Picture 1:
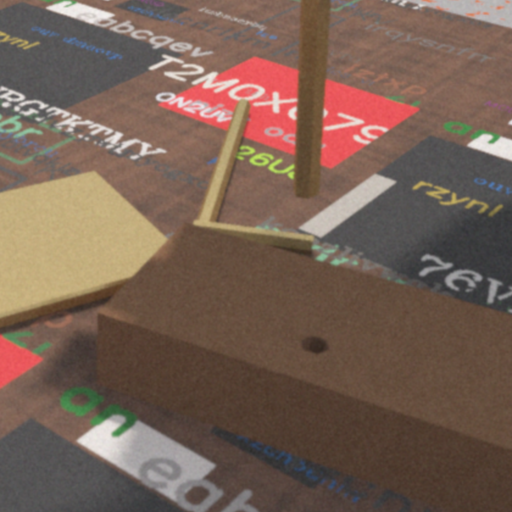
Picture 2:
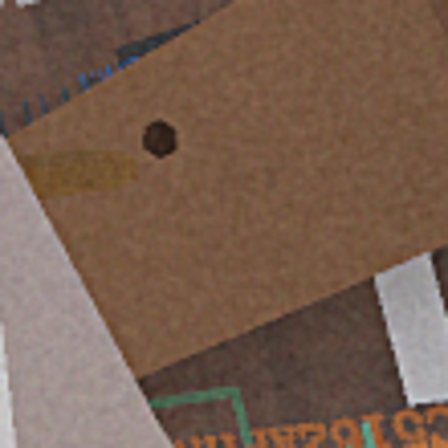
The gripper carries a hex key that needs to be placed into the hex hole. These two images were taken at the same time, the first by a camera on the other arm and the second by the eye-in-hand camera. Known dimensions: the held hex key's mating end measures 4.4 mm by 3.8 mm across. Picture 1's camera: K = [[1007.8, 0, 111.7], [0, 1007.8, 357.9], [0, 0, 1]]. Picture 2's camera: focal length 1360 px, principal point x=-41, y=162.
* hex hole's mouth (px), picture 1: x=314, y=344
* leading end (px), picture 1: x=305, y=193
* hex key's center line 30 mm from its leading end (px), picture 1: x=315, y=5
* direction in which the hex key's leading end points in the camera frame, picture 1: [0.07, 0.78, 0.62]
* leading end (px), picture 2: x=120, y=168
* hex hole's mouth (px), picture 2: x=159, y=139
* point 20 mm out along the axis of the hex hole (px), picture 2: x=81, y=156
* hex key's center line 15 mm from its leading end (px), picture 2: x=55, y=174
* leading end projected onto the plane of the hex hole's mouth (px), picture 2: x=216, y=143
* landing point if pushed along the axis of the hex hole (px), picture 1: x=286, y=321

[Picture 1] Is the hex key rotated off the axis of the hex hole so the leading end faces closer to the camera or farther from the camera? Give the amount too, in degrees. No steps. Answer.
farther, 1.3°

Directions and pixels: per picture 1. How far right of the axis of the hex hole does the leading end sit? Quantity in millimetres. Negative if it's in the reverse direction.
-5.4

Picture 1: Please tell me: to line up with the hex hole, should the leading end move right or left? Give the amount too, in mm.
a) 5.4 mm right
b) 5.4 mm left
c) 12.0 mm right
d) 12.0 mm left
a

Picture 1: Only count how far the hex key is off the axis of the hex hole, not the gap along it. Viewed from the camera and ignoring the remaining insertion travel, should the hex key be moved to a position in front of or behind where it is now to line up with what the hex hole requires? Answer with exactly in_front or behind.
in_front

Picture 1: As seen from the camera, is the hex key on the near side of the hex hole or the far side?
far

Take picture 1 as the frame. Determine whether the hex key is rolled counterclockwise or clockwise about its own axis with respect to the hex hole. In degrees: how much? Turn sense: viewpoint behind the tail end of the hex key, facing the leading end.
counterclockwise, 1.3°

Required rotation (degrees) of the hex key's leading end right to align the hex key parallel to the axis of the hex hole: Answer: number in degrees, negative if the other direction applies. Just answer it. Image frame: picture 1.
-5.1

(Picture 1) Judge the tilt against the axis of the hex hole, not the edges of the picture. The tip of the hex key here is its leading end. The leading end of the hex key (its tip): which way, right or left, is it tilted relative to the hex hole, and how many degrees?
Right, 5.1°

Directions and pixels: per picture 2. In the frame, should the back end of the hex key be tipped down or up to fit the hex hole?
down

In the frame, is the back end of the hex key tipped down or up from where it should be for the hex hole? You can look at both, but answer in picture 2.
up
